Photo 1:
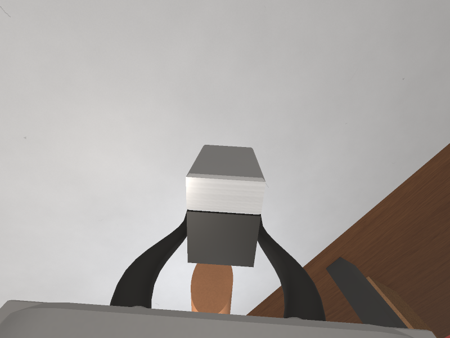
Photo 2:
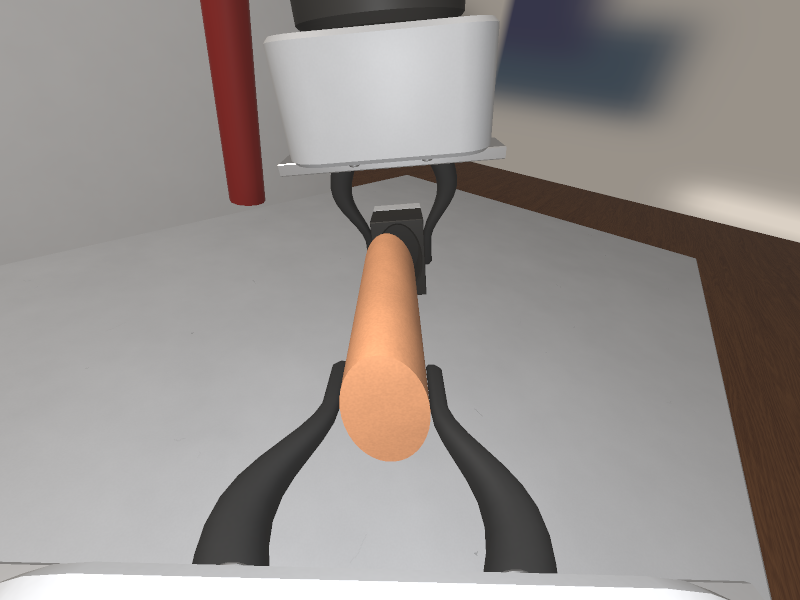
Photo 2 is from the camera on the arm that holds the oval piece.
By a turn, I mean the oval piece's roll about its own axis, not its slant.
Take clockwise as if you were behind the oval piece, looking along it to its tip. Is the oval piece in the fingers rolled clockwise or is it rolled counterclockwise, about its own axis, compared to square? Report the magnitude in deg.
8.6° counterclockwise
